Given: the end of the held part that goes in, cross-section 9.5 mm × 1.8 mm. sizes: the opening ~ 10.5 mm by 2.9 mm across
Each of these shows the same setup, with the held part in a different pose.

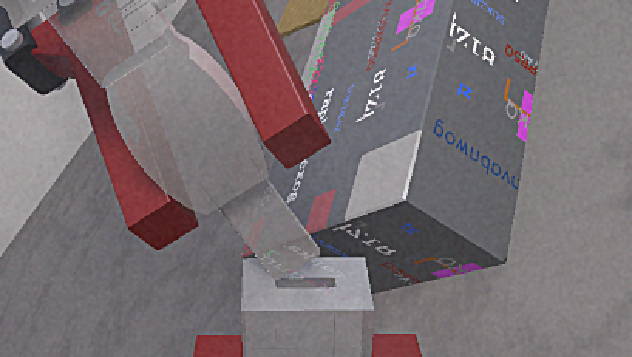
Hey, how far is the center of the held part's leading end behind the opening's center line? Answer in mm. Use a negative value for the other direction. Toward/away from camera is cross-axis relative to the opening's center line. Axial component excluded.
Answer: 1.7
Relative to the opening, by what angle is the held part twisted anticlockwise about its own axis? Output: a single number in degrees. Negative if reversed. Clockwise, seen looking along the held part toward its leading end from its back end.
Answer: 7
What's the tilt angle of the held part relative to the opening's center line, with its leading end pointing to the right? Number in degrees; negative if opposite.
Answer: 32
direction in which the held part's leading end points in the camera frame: [0.55, 0.75, 0.37]

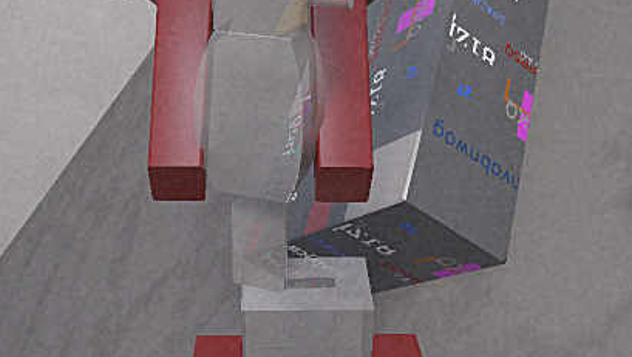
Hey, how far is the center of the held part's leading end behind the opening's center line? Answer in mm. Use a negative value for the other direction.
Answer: -0.9
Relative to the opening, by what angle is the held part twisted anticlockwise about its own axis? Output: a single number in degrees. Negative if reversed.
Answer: -20
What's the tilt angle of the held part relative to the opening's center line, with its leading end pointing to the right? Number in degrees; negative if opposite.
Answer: -1
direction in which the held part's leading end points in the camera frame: [0.01, 0.91, 0.41]

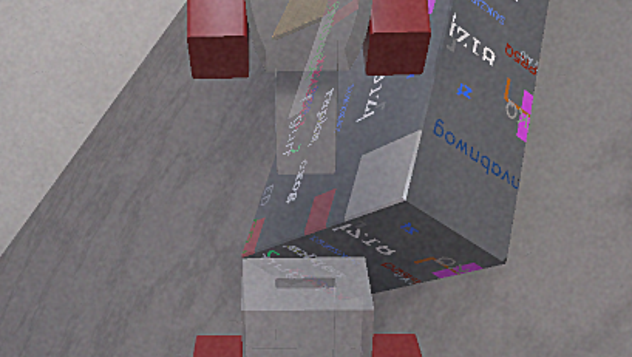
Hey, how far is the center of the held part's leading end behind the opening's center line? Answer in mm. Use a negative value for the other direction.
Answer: 0.0
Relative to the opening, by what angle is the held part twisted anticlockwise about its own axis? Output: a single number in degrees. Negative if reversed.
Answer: 0
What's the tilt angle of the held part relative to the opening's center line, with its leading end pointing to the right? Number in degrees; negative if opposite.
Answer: 0
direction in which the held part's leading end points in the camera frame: [0.03, 0.89, 0.46]

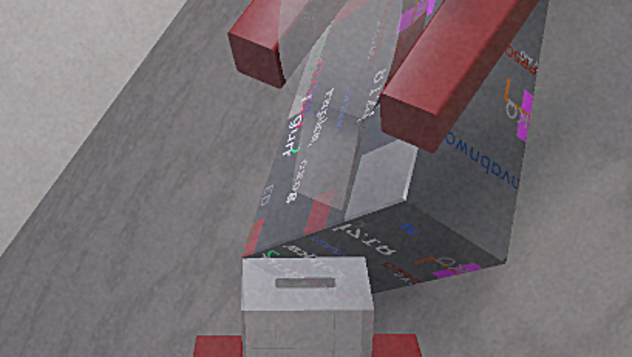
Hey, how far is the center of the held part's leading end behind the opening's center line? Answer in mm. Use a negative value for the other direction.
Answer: -0.1
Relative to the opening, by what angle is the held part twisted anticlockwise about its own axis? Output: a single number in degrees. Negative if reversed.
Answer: -29
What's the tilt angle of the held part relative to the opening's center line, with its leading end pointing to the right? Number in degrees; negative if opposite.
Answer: -8
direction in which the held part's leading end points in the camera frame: [-0.10, 0.84, 0.53]

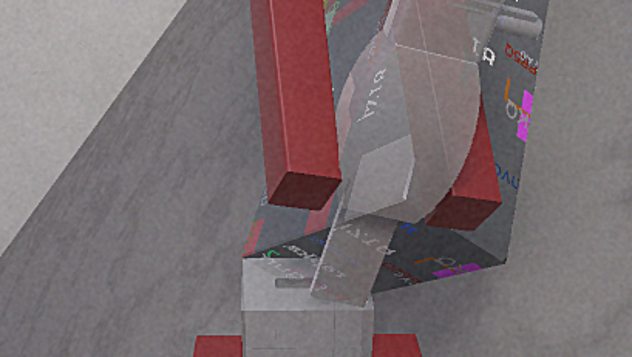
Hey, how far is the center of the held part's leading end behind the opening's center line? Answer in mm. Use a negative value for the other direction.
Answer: -5.7
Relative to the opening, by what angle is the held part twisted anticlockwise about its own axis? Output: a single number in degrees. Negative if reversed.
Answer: 1
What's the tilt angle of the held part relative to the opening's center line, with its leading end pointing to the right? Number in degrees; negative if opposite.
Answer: -16
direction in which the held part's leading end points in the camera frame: [-0.24, 0.87, 0.43]

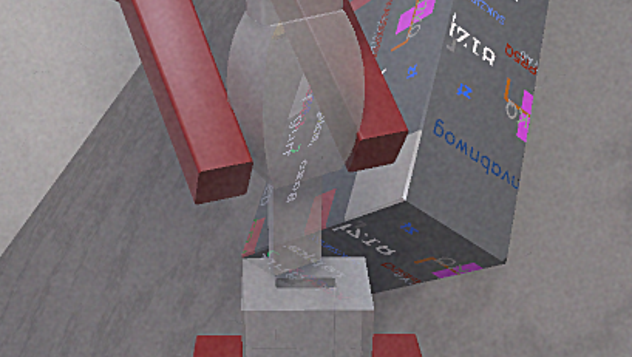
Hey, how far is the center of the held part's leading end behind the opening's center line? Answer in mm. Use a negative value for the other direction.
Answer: 0.7
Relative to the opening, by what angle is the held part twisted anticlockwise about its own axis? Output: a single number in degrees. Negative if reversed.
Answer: 28
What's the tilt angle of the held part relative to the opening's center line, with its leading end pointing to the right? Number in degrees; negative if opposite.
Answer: 0
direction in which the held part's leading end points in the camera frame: [0.03, 0.89, 0.46]
